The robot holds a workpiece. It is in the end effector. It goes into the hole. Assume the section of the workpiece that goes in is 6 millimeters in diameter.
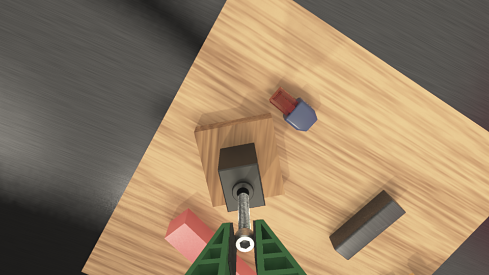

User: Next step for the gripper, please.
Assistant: It's lined up and straight, so slide it straight in.
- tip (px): [243, 197]
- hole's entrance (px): [242, 193]
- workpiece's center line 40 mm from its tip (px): [244, 242]
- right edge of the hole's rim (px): [249, 192]
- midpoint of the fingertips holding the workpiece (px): [244, 234]
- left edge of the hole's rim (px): [236, 193]
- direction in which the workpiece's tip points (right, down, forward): [-0.02, -0.34, 0.94]
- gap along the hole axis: 4.6 mm
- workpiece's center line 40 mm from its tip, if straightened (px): [245, 242]
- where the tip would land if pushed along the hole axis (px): [243, 193]
